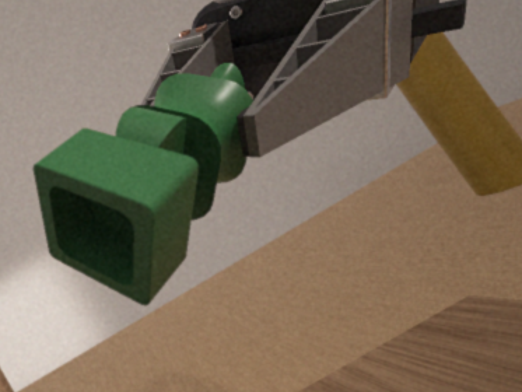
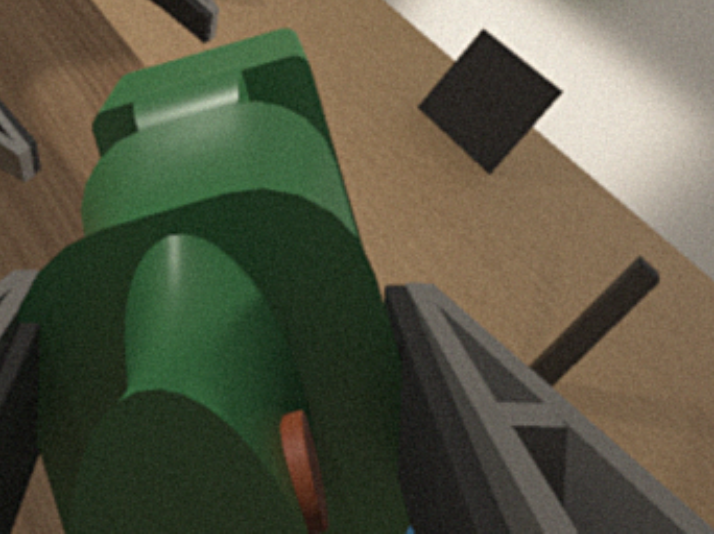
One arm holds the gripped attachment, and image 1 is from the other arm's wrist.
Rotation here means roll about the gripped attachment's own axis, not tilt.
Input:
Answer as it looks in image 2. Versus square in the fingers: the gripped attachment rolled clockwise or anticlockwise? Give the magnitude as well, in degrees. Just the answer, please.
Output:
19° anticlockwise

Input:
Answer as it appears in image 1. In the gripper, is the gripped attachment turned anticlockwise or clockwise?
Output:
clockwise

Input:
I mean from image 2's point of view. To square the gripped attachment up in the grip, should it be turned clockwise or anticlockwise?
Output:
clockwise

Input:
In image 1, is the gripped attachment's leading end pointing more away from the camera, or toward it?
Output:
toward
